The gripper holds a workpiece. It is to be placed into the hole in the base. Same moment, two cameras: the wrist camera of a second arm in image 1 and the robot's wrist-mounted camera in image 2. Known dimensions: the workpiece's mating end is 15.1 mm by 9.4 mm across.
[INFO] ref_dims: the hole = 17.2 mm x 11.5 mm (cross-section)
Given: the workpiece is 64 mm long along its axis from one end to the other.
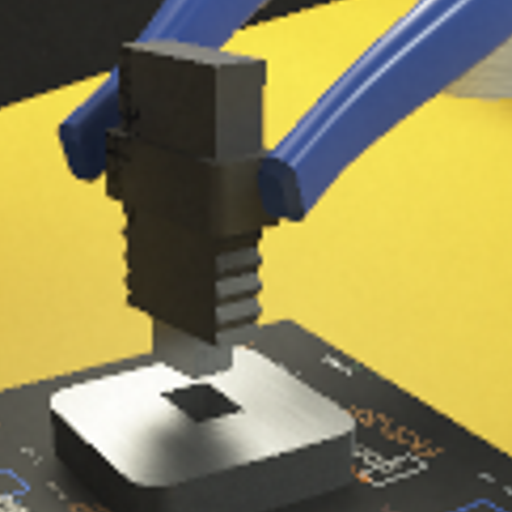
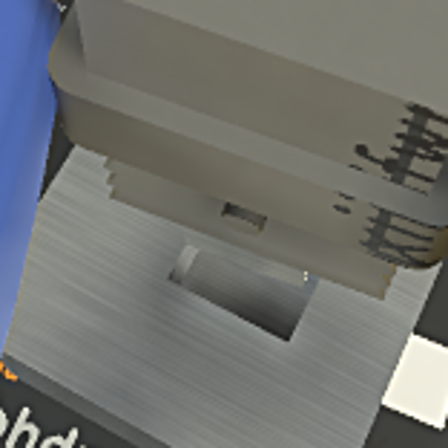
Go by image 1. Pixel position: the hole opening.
(201, 401)
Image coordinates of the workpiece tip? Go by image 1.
(191, 365)
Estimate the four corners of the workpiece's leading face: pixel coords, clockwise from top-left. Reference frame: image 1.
(154, 360), (189, 350), (229, 370), (194, 380)
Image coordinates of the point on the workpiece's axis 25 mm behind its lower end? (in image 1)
(190, 247)
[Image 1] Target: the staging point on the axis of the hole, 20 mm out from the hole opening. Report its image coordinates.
(198, 312)
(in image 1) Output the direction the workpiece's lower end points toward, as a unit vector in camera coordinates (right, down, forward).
[-0.04, 0.89, 0.46]
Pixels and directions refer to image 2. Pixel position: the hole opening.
(248, 270)
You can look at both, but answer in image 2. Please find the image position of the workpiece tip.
(256, 231)
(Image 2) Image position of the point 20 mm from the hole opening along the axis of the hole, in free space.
(251, 213)
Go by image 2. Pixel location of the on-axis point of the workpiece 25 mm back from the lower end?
(265, 159)
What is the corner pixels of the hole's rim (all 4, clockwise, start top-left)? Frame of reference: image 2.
(210, 201), (328, 261), (288, 343), (167, 279)
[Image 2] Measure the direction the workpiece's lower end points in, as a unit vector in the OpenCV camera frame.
[-0.05, 0.53, 0.85]
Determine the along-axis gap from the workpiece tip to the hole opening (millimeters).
9
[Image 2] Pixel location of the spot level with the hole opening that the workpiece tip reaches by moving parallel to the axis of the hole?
(254, 255)
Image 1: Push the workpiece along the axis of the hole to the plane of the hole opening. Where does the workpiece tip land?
(193, 404)
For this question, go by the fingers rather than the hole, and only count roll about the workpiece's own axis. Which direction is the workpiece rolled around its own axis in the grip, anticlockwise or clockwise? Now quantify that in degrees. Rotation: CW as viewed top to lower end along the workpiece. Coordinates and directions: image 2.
19.3 deg clockwise
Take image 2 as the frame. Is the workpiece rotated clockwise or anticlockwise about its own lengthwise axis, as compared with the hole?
Anticlockwise
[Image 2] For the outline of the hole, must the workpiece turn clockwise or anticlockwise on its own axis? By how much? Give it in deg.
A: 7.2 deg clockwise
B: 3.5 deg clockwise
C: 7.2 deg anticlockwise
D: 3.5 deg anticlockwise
A
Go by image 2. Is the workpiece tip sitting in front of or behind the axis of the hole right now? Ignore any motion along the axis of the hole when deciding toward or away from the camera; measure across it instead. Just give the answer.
Behind
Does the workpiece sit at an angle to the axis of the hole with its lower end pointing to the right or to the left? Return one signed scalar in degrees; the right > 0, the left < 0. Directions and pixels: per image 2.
-0.8
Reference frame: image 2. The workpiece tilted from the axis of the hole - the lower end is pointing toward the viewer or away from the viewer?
Away
